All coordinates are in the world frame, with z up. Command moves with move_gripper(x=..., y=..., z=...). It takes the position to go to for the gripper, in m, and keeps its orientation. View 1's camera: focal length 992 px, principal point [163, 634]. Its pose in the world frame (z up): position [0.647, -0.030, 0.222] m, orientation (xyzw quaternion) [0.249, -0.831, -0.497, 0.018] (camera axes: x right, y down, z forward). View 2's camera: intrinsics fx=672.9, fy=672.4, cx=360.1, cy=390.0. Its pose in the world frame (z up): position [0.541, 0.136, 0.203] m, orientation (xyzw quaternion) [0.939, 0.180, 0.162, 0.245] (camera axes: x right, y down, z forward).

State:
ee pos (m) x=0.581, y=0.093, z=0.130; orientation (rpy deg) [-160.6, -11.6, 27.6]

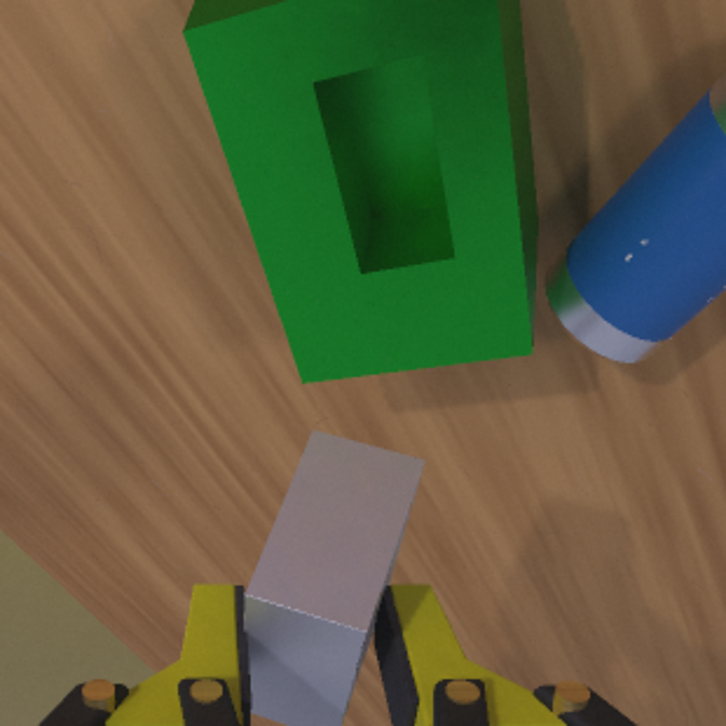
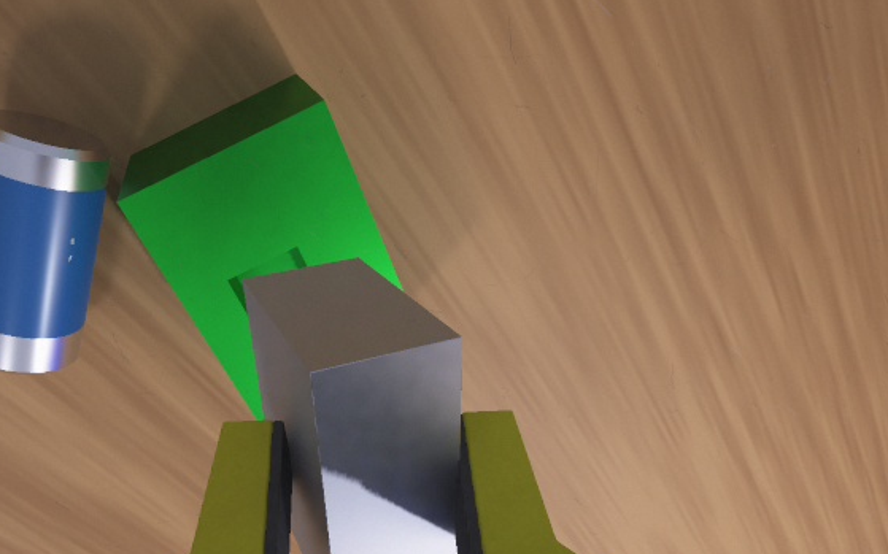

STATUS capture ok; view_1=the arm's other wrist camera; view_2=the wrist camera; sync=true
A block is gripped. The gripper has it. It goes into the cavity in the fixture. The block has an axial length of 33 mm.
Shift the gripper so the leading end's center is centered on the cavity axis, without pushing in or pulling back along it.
move_gripper(x=0.595, y=0.075, z=0.130)
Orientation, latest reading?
[-160.6, -11.6, 27.6]
